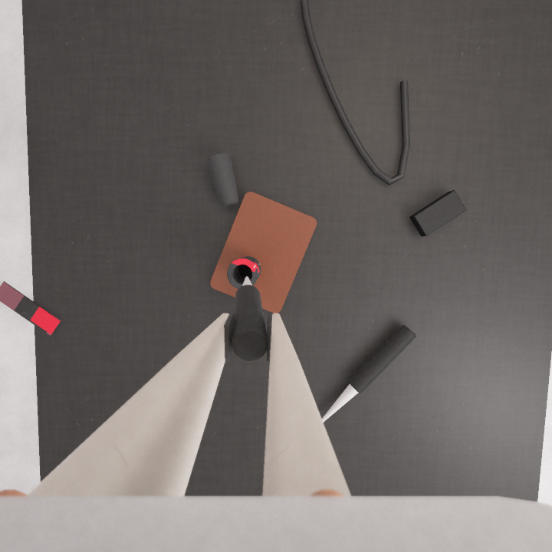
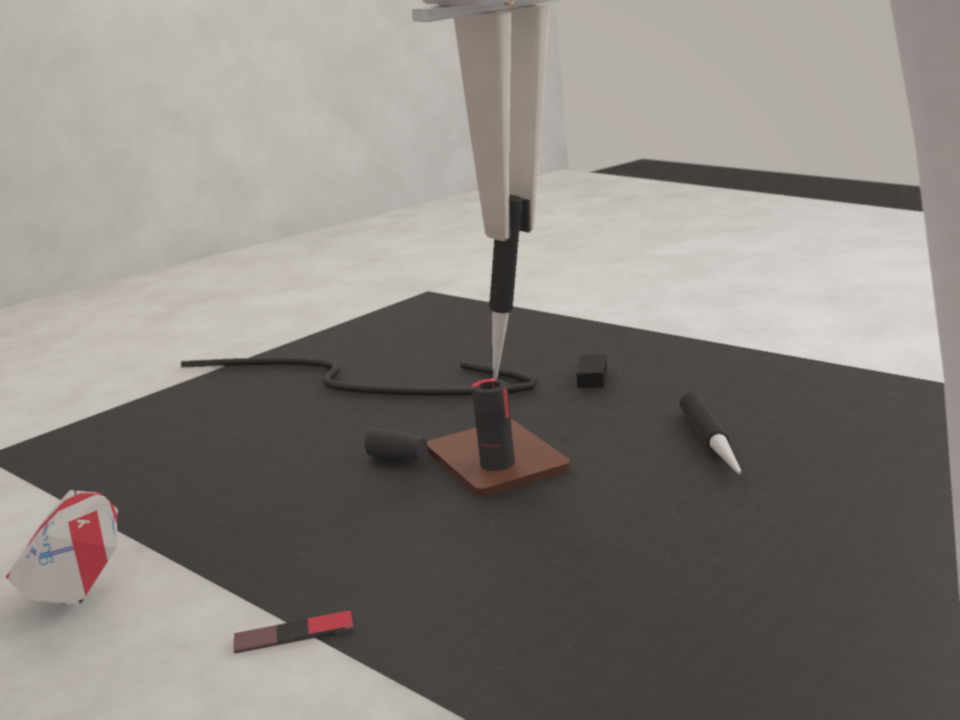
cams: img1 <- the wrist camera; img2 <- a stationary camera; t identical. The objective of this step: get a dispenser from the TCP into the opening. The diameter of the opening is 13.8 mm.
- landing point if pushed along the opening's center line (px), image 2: (495, 384)
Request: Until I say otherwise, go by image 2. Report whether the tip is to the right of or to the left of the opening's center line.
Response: right
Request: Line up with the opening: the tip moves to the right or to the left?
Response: left
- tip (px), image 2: (495, 379)
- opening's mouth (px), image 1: (242, 274)
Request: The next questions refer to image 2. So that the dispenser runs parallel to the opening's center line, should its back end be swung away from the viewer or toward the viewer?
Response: away
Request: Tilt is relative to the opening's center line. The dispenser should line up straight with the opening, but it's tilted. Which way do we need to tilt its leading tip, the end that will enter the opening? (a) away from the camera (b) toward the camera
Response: b
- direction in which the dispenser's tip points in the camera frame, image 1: [-0.09, -0.24, 0.97]
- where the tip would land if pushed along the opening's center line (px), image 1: (247, 277)
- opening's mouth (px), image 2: (489, 385)
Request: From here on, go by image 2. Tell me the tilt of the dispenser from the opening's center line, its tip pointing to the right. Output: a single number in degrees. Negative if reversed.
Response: -10
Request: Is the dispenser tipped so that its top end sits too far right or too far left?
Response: right
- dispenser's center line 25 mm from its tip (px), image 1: (247, 287)
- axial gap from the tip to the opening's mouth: 3.3 mm
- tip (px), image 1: (246, 277)
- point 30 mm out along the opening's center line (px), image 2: (484, 338)
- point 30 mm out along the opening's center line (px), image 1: (238, 278)
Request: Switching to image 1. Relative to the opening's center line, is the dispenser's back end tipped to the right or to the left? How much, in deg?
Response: 5° right
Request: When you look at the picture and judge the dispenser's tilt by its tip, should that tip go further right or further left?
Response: The tip should go further right.
